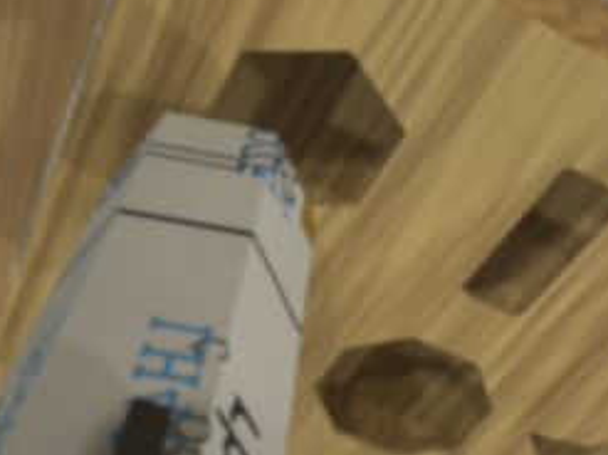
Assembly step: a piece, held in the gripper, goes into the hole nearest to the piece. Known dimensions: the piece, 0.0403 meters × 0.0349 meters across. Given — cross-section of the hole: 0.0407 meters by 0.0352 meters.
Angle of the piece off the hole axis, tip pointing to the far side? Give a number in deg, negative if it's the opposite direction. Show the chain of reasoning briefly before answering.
Tip at (213, 199)
50 mm back along its center line: (153, 383)
If it were straight, that would be at (143, 399)
The difference has a component of 17.0 px to the near side
At about 4.34 px/mm, that's 17.0 / 4.34 = 3.9 mm
Its tail end leans asin(3.9 / 50) = 4° that way, so its tip points to the far side
Final answer: +4

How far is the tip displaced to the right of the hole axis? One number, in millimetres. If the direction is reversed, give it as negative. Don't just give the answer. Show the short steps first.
Tip at (213, 199), hole at (302, 133)
Gap along the axis ≈ 11.7 mm
Pushed straight in, it lands at (224, 165)
Its miss has a component of 65.7 px left
Scale that way ≈ 5.04 px/mm
Offset = 65.7 / 5.04 = 13.0 mm
Final answer: -13.0

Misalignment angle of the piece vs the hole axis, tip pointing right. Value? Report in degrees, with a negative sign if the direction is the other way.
-1

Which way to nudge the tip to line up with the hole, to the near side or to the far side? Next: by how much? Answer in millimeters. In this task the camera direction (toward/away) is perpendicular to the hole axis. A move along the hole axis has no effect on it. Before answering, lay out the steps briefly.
Tip at (213, 199), hole at (302, 133)
Gap along the axis ≈ 11.7 mm
Pushed straight in, it lands at (224, 165)
Its miss has a component of 52.9 px to the far side
Scale that way ≈ 4.15 px/mm
Offset = 52.9 / 4.15 = 12.7 mm
Final answer: 12.7 mm to the near side

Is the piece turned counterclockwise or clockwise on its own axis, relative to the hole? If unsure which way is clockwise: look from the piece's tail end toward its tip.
Clockwise

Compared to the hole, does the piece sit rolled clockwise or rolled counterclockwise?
Clockwise

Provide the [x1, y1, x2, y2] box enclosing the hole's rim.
[205, 50, 400, 206]

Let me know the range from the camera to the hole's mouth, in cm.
16.7 cm
